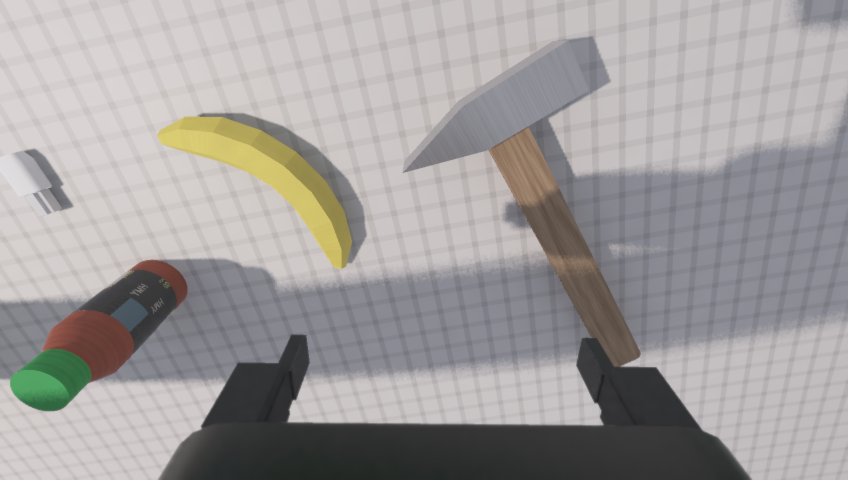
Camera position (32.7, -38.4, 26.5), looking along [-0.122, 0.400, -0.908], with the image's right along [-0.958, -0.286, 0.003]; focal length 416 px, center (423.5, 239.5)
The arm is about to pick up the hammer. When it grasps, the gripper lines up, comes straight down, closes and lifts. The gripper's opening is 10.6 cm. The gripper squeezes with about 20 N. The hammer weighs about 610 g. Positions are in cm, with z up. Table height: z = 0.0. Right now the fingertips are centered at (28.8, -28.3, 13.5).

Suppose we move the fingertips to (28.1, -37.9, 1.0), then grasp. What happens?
It swings in the fingers, since they grip too far from its center of mass.

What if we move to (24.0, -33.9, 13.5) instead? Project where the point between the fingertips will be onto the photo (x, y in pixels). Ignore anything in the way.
(621, 259)

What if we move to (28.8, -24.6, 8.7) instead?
(418, 343)

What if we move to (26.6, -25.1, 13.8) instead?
(470, 423)
